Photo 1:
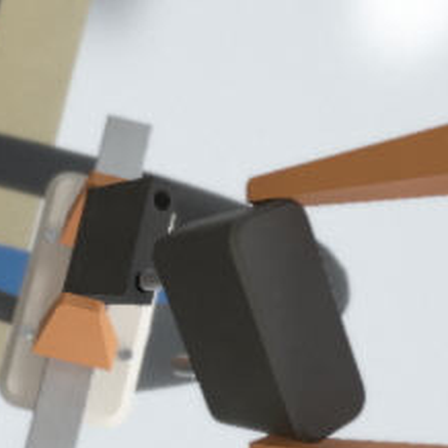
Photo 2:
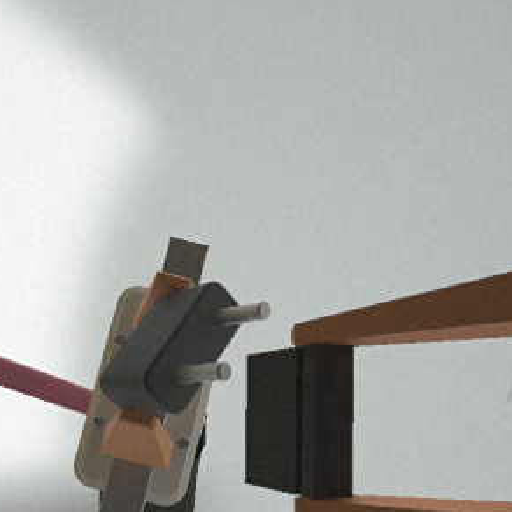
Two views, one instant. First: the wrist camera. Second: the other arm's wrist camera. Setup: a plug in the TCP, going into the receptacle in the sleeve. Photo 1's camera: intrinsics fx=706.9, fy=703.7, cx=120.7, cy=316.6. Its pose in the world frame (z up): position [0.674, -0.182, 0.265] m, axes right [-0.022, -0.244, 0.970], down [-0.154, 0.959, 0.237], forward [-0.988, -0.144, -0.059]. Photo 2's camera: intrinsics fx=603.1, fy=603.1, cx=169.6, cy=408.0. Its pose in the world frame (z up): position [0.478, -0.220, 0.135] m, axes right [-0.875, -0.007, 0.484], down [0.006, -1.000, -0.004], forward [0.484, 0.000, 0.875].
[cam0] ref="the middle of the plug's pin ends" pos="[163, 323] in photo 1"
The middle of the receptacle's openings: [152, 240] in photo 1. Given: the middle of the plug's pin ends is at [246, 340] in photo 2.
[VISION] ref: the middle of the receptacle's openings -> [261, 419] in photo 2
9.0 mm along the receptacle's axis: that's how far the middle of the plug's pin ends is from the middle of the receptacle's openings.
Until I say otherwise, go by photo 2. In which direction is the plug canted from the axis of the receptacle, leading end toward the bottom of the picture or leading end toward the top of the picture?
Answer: Down
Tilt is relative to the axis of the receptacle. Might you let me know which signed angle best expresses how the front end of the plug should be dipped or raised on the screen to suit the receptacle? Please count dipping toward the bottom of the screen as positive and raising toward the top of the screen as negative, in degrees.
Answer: -2°
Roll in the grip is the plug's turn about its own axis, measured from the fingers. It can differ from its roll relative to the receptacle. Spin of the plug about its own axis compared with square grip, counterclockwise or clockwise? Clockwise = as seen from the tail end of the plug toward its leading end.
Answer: Counterclockwise
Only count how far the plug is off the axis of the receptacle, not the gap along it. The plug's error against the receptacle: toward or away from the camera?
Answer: Away
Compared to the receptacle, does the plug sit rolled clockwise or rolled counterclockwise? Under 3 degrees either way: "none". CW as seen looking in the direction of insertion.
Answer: Counterclockwise
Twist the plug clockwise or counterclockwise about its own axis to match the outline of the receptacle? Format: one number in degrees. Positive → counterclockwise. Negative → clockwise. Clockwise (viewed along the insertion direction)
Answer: -38
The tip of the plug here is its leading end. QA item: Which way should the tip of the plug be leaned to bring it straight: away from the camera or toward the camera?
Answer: The tip should be leaned 12° toward the camera.
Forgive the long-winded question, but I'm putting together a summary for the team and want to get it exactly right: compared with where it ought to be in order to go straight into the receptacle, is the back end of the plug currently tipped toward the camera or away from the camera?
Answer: Toward
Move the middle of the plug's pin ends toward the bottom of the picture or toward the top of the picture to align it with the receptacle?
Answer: Down
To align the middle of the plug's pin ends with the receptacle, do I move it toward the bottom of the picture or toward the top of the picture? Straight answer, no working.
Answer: Down
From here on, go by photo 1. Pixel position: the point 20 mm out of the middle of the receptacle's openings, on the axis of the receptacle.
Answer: [217, 235]
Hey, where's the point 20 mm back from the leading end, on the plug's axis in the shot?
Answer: [216, 322]
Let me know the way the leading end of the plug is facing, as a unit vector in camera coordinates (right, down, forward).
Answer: [-0.42, 0.01, 0.91]
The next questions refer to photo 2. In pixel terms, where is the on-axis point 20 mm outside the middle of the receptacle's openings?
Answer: [220, 418]
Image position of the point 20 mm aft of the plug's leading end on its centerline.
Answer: [195, 346]
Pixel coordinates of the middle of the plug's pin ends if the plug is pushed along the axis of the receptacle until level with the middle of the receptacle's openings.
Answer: [266, 335]
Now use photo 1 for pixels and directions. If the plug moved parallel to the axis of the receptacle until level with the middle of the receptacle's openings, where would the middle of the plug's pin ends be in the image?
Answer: [136, 321]
